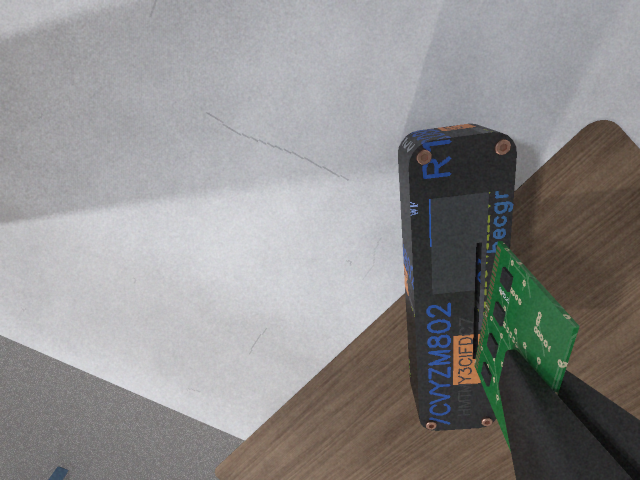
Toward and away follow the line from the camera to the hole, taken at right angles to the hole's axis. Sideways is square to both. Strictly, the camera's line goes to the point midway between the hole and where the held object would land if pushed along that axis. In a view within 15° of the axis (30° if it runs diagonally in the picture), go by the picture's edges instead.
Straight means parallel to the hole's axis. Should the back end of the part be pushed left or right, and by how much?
Right, 2.0°

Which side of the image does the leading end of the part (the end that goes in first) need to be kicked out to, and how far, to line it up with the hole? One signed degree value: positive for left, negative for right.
2.0°

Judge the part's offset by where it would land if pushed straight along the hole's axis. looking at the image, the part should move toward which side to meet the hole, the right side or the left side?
the left side

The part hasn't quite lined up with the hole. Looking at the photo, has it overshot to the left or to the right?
It has overshot to the right.

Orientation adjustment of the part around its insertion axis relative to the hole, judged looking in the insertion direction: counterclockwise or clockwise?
counterclockwise

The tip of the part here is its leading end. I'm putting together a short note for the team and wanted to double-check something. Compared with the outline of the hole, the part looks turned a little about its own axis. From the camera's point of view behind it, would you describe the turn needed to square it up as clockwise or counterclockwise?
Counterclockwise

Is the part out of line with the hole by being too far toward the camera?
Yes

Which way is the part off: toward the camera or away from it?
Toward the camera, 5.0 mm.
